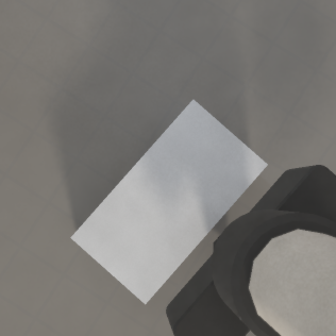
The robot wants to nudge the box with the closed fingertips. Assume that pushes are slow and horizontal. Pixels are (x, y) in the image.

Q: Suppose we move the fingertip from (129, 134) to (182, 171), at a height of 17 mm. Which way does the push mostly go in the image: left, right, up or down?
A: right

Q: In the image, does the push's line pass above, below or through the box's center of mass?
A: Above it

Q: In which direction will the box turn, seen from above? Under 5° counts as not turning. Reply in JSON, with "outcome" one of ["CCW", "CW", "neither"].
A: {"outcome": "CW"}
